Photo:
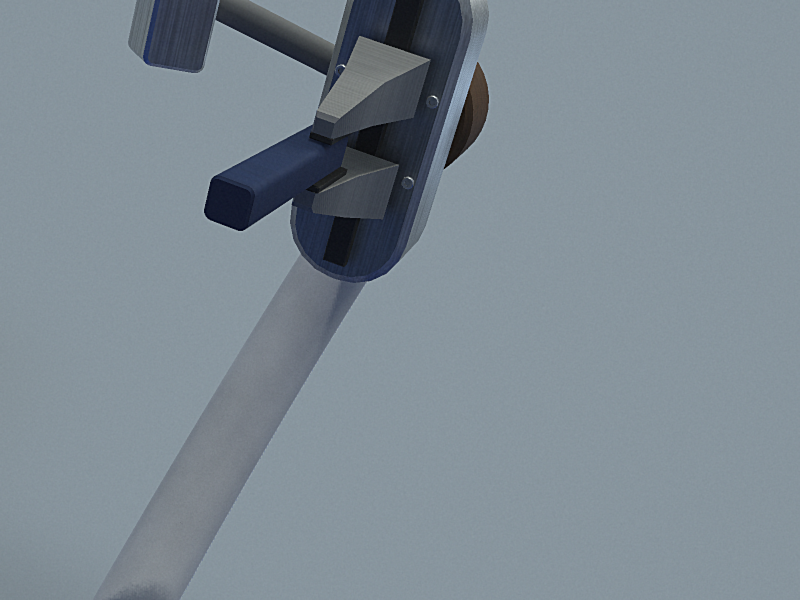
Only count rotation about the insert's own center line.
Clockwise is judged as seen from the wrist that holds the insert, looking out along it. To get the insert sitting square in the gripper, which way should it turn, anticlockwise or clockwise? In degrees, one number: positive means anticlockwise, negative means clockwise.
0.0
